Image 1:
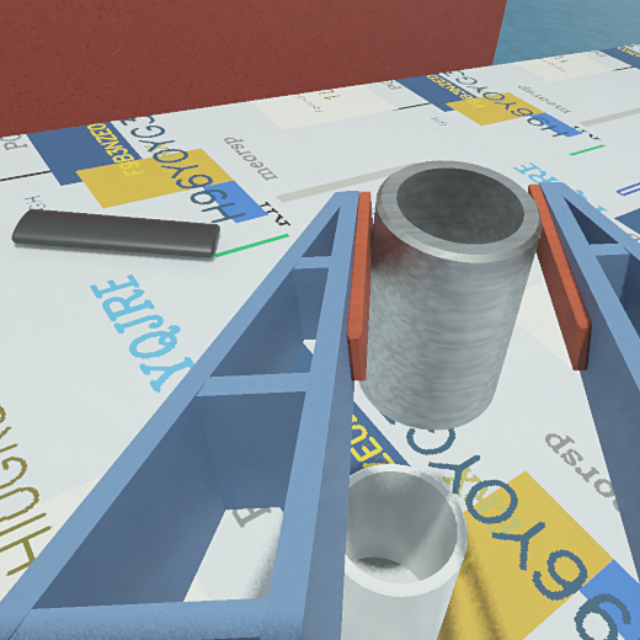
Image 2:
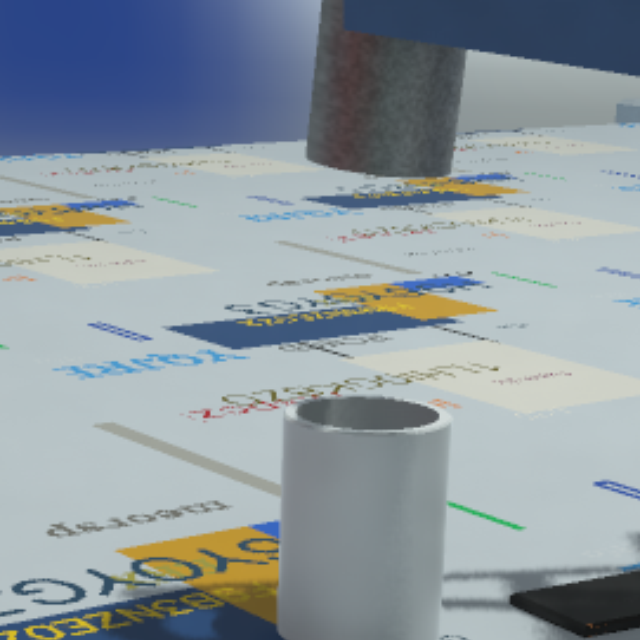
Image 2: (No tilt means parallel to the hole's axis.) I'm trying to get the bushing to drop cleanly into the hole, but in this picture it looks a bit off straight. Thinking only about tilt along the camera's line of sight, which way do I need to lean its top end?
Away from the camera
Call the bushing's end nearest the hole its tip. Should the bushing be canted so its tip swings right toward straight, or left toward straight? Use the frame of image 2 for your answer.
Right
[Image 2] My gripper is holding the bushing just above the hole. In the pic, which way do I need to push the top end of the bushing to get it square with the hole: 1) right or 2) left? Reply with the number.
2
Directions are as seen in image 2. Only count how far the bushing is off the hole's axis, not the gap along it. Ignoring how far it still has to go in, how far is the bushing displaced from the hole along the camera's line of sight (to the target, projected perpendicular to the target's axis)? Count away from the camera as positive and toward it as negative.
-1.0 mm
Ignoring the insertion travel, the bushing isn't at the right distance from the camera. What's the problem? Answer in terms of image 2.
It's too close to the camera.
